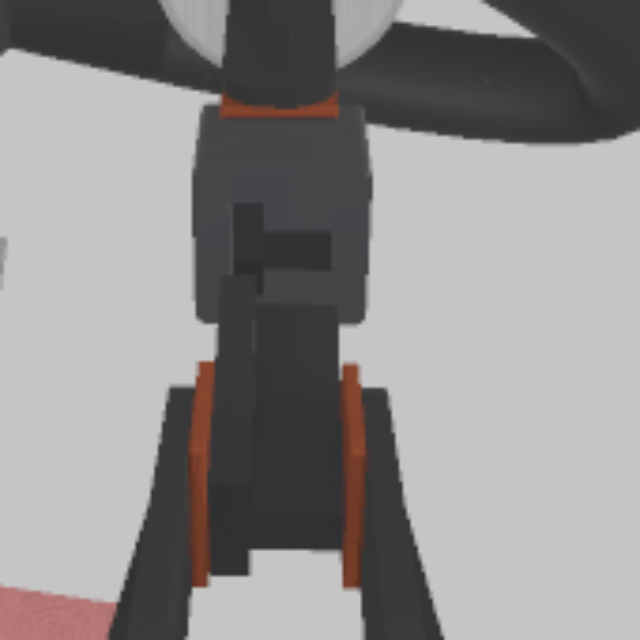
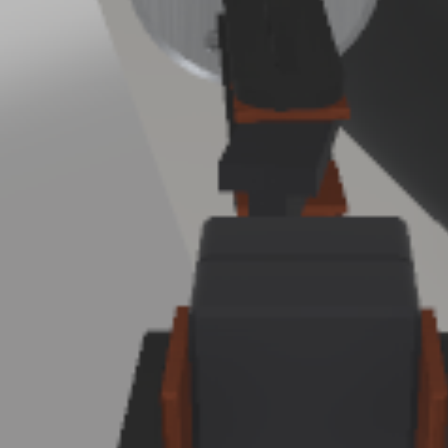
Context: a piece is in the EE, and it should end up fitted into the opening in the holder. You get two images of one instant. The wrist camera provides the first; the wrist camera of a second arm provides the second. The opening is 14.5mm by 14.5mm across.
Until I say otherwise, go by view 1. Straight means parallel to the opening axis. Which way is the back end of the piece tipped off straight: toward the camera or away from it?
The back end is tipped away from the camera.

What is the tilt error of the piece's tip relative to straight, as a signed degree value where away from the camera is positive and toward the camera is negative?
-8°

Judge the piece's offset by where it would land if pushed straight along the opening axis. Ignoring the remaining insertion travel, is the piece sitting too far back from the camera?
No.

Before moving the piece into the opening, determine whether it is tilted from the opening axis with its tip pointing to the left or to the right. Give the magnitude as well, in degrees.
0°
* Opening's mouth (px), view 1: (281, 250)
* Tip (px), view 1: (279, 321)
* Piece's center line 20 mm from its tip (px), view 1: (277, 435)
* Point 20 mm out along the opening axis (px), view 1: (280, 324)
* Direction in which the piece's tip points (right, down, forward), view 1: [0.03, -0.68, 0.74]
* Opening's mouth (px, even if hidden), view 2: (305, 305)
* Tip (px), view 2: (267, 212)
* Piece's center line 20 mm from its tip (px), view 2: (288, 159)
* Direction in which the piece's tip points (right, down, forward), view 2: [-0.13, 0.48, -0.87]
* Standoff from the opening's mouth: 28.0 mm
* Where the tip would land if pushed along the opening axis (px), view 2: (261, 304)
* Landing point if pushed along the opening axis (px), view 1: (280, 216)
